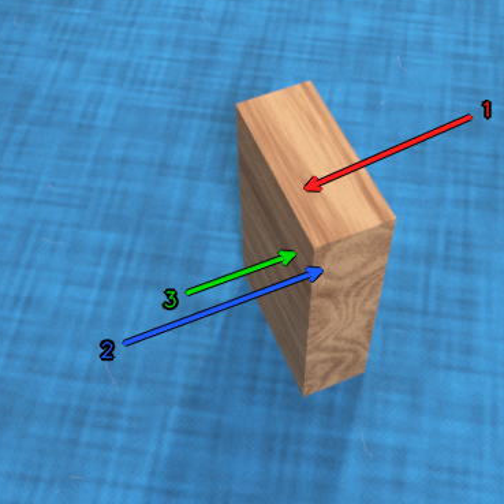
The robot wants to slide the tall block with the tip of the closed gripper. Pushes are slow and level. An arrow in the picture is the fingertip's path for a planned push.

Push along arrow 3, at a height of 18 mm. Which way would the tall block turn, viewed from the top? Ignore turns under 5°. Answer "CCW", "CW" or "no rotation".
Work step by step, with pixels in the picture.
The push goes from (187, 292) to (292, 254).
In the picture, it goes mostly right.
The center of mass is at (306, 251). Projected to the push's height, it's at (303, 294).
The push's line passes above the center of mass.
Pushing right, above the center of mass, turns it clockwise.
Answer: CW
